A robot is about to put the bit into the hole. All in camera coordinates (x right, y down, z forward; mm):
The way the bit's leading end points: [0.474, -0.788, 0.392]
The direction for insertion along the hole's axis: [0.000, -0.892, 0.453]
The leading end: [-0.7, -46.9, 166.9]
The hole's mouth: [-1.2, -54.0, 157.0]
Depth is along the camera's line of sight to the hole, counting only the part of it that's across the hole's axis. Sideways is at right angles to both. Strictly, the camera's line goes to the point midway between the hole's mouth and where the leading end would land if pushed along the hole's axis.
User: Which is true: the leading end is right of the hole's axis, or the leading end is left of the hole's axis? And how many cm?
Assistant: 0.05 cm right
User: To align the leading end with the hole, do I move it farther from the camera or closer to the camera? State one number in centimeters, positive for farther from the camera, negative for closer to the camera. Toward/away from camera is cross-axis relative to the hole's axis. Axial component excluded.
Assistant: -1.20
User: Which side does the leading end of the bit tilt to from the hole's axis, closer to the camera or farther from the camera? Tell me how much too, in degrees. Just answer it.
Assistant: 1 degree closer
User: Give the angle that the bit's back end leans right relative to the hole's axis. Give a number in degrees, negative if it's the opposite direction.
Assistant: -28
